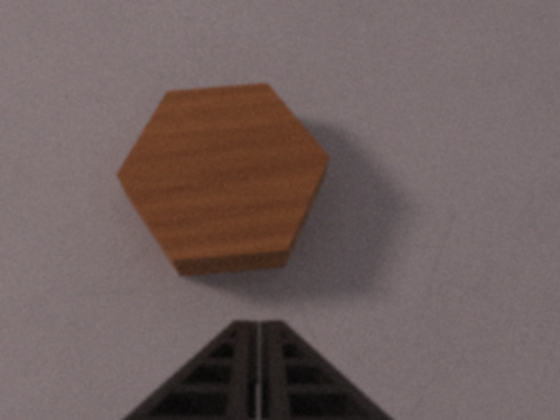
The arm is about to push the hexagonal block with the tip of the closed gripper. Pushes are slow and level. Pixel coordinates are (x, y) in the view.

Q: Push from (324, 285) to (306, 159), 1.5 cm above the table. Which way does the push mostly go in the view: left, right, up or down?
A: up

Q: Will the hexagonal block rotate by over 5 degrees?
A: Yes
